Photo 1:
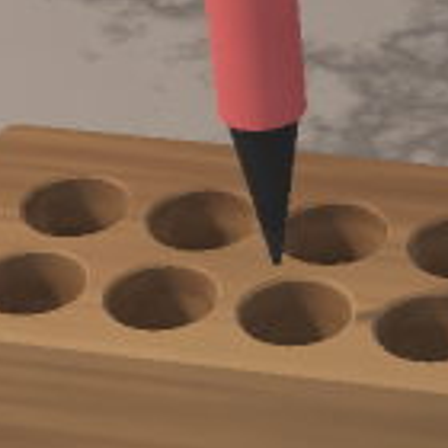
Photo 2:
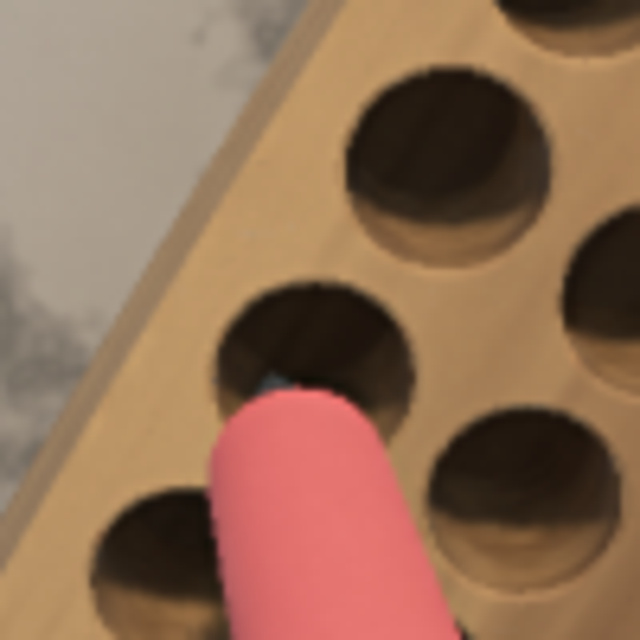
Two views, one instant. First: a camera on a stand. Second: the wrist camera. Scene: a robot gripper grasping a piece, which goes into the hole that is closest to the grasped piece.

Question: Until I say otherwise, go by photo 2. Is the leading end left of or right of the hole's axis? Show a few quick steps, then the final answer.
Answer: Leading end at x=271, y=383, hole at x=313, y=382
Gap along the axis ≈ 12.1 mm
Pushed straight in, it lands at x=272, y=347
Its miss has a component of 41.0 px left
Scale that way ≈ 11.07 px/mm
Offset = 41.0 / 11.07 = 3.7 mm
So: Left

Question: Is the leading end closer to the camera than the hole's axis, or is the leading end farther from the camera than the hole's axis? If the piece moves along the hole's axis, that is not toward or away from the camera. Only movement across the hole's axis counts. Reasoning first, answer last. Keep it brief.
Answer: Photo 2: leading end at x=271, y=383, hole at x=313, y=382
Photo 1: leading end at x=276, y=262, hole at x=295, y=310
Let g be the gap along the axis, d the offset away from photo 2's camera, and s the offset to the right in photo 2
s ≈ -3.7 mm
In photo 2 it looks -0.1 mm out along the axis: 0.27 g + 0.96 d + 0.03 s = -0.1
In photo 1 it looks 7.5 mm out along the axis: 0.82 g + 0.13 d + 0.56 s = 7.5
Solving: g = 12.2 mm, d = -3.4 mm
So: Closer
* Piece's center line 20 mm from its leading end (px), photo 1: x=265, y=146
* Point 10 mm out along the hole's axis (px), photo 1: x=291, y=257
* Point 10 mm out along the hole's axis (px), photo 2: x=315, y=412
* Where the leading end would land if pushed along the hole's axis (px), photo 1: x=281, y=327
